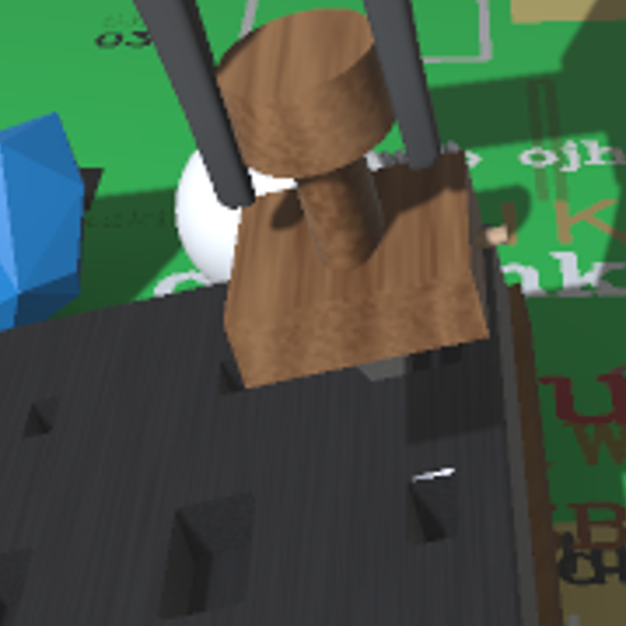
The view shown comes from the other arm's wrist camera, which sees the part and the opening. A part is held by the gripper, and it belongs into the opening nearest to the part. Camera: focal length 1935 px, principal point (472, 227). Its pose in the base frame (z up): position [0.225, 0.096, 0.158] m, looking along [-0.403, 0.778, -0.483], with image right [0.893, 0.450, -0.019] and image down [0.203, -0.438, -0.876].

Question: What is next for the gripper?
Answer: It's lined up and straight, so guide it straight in.
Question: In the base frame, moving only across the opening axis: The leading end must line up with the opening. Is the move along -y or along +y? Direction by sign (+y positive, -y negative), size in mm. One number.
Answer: 0.0
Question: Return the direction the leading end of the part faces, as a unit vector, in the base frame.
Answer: [0.18, 0.10, -0.98]
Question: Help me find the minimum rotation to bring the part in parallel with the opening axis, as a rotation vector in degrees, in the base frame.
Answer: [0, 0, 0]
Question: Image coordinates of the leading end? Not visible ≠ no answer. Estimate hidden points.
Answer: (387, 357)
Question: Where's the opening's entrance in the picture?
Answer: (433, 506)
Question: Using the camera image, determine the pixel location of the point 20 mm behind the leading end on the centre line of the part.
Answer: (349, 231)
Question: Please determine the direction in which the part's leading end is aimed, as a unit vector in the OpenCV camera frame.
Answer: [0.22, 0.85, 0.48]
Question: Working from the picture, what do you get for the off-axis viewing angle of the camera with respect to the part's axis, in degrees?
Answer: 58.6°
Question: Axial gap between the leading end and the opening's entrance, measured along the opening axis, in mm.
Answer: 25.8 mm
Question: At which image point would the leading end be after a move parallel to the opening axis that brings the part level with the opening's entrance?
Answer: (433, 506)
